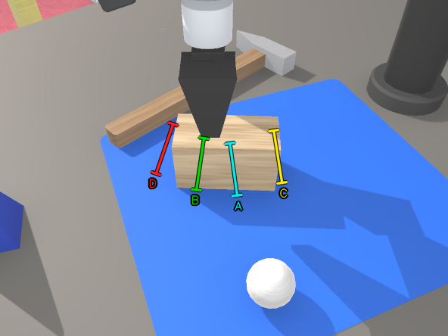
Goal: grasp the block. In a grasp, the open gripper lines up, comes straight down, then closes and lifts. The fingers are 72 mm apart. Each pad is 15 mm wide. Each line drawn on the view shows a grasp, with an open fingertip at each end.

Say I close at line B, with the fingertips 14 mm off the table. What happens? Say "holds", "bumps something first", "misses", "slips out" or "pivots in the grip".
holds
